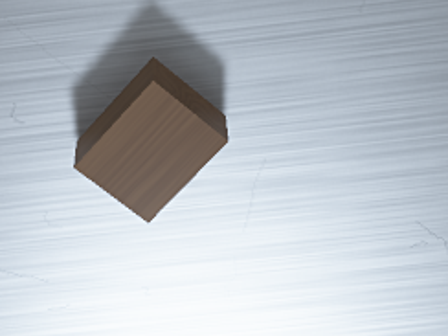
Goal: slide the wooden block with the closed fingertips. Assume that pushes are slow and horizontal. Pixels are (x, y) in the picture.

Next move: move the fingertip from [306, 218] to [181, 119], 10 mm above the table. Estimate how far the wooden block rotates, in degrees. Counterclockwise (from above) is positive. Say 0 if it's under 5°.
46

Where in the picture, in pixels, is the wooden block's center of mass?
[150, 141]

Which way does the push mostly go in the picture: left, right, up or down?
left
